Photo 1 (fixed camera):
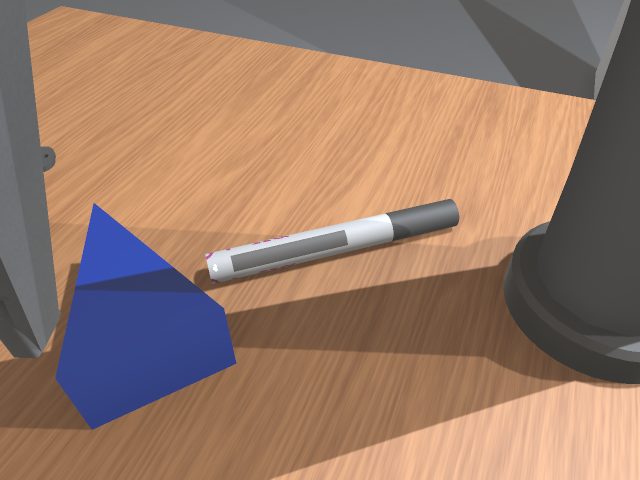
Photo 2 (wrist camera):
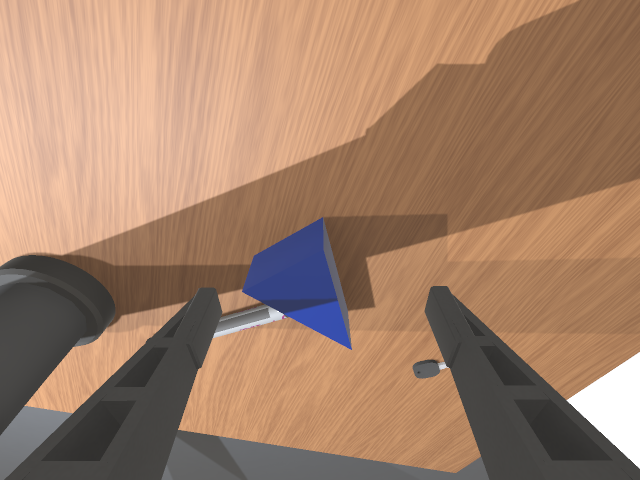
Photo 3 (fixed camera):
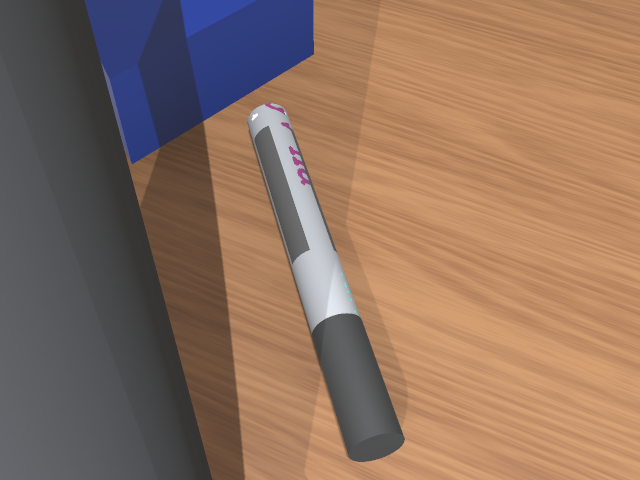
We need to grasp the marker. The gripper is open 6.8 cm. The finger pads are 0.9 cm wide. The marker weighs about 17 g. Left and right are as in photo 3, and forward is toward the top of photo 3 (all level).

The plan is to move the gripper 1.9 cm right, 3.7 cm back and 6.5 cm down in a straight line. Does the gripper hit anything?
No.
